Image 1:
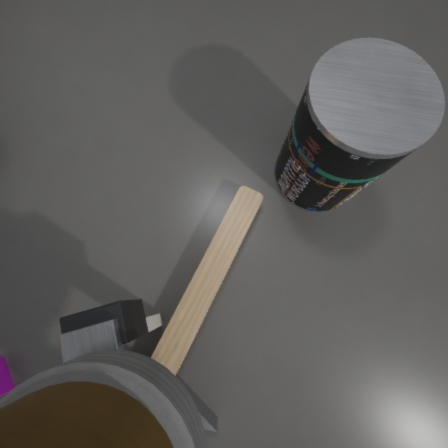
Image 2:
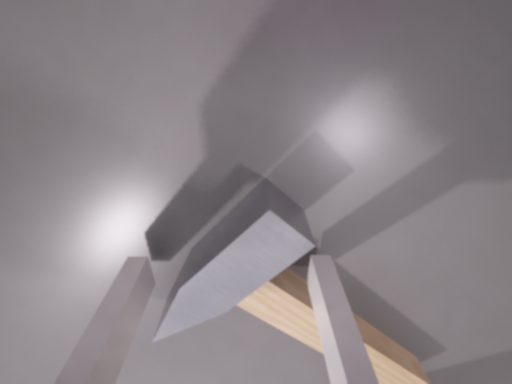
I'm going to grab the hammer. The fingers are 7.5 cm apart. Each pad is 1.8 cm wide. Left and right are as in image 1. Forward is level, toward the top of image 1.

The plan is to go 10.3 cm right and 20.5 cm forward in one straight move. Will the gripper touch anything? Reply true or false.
true
